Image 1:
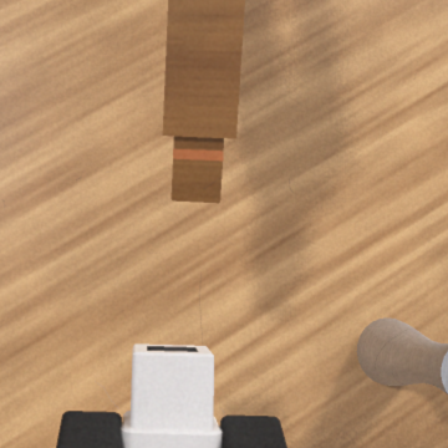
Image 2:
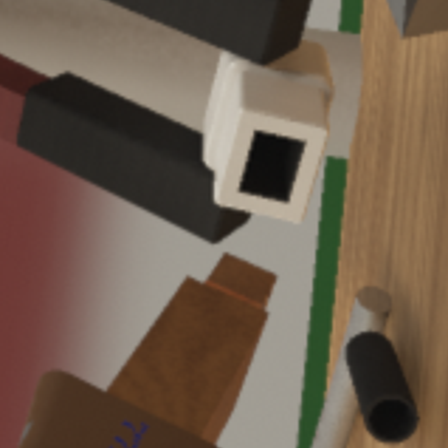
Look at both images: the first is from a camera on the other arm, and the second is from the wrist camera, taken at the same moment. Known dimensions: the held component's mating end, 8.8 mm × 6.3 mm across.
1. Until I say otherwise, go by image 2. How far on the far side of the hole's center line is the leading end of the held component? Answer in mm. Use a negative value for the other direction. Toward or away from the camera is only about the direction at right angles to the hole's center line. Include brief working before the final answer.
Image 2: tip at (240, 294), hole at (271, 166)
Image 1: tip at (195, 199), hole at (171, 348)
Let g be the gap along the axis, d the offset away from image 2's camera, and s the offset to the right in image 2
s ≈ -4.5 mm
In image 2 it looks 13.9 mm out along the axis: 0.44 g + 0.9 d + 0.03 s = 13.9
In image 1 it looks 26.8 mm out along the axis: 0.99 g + 0.04 d + 0.12 s = 26.8
Solving: g = 27.5 mm, d = 2.1 mm
Final answer: 2.1
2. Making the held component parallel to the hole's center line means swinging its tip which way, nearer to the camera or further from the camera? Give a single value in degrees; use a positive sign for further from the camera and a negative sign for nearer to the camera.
-5
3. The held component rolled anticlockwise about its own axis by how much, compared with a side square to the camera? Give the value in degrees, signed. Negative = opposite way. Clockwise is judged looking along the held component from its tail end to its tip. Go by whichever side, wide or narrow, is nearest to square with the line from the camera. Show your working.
Across its tip, its midline runs from (216, 283) to (266, 305)
Square to the camera, that would run from (217, 279) to (264, 309)
So it's rolled about 10° anticlockwise
Final answer: 10
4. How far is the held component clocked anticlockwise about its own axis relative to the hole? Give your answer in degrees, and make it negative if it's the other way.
-3
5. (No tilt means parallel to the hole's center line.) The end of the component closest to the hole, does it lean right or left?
It leans right.
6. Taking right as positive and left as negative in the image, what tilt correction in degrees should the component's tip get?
-16°
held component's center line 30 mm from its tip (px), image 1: (204, 30)
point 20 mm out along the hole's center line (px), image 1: (174, 240)
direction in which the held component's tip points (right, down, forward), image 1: [-0.04, 0.98, 0.18]
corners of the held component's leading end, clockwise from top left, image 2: (226, 252), (277, 274), (254, 335), (205, 313)
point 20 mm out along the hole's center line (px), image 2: (278, 242)
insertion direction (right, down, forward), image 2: [0.14, -0.35, 0.93]
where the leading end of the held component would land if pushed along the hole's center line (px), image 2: (237, 183)
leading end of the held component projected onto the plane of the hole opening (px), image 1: (192, 352)
